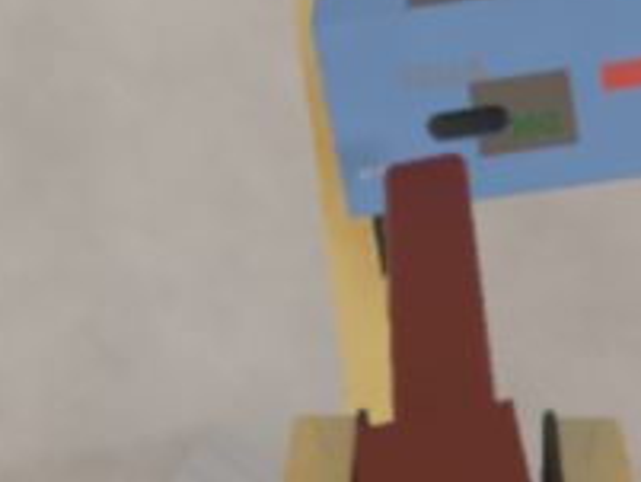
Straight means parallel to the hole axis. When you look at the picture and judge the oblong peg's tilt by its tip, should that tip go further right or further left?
The tip should go further right.
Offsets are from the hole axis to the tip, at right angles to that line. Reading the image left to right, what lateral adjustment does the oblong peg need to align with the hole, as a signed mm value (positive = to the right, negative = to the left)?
+4.4 mm
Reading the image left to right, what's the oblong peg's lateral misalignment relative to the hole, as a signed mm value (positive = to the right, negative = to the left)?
-4.4 mm
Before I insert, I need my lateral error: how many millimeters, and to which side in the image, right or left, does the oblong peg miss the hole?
4.4 mm, left
